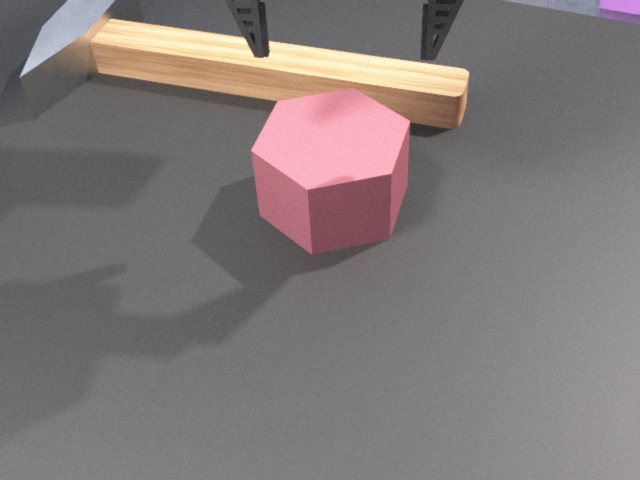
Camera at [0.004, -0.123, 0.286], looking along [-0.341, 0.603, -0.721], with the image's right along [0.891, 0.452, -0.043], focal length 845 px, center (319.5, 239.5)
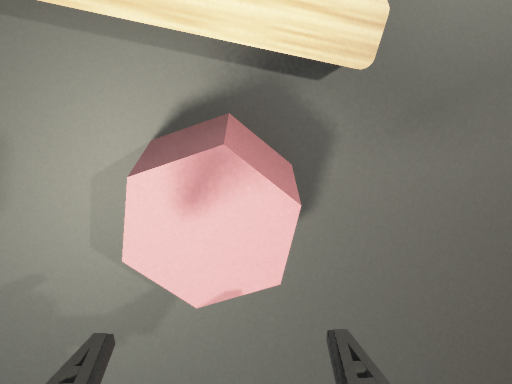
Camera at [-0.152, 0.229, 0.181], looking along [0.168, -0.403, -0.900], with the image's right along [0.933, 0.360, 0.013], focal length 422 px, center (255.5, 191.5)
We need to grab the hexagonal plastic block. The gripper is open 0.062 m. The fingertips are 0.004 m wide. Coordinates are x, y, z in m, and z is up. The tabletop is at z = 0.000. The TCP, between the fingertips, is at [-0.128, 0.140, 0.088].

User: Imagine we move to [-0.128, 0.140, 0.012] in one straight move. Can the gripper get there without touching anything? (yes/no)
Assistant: no

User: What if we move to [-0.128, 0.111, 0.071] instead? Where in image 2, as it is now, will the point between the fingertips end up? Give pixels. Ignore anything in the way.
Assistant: [197, 357]

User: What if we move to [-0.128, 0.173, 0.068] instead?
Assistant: [261, 209]
